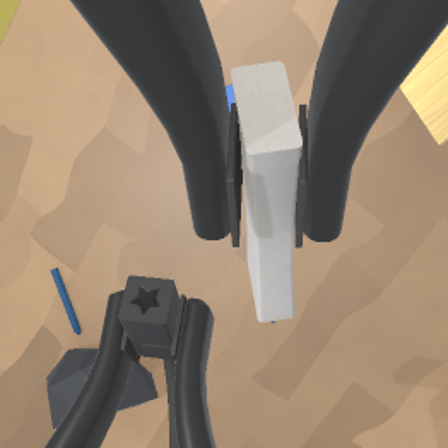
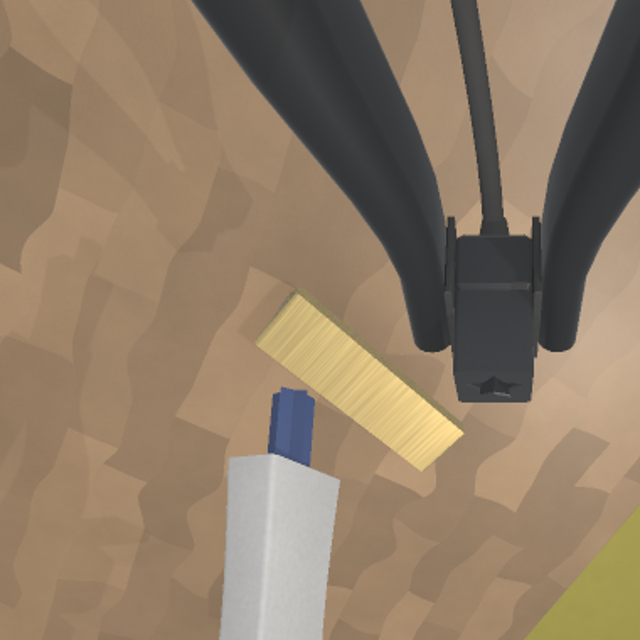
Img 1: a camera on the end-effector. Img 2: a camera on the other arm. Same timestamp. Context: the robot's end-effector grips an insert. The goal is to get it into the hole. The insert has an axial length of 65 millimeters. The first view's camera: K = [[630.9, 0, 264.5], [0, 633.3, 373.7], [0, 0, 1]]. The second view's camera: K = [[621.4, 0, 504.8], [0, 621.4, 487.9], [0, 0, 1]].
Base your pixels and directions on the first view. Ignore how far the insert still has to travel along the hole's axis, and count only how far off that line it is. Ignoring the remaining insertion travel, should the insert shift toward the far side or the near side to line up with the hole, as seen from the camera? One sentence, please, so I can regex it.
It should shift toward the far side.
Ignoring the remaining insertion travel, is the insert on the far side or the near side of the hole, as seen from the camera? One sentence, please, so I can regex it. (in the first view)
It is on the near side.
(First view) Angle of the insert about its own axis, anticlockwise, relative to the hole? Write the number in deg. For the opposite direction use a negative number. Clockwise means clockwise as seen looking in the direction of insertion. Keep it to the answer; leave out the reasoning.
17
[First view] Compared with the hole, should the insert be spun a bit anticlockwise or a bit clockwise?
clockwise
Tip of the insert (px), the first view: (271, 312)
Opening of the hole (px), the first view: (146, 299)
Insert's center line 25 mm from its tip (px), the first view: (269, 255)
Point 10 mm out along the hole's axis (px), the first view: (137, 278)
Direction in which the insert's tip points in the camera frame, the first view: [0.02, 0.38, 0.92]
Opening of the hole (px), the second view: (494, 387)
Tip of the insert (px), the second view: (294, 393)
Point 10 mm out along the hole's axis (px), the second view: (493, 448)
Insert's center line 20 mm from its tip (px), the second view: (283, 518)
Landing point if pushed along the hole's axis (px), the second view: (294, 387)
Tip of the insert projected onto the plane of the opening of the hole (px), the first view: (271, 314)
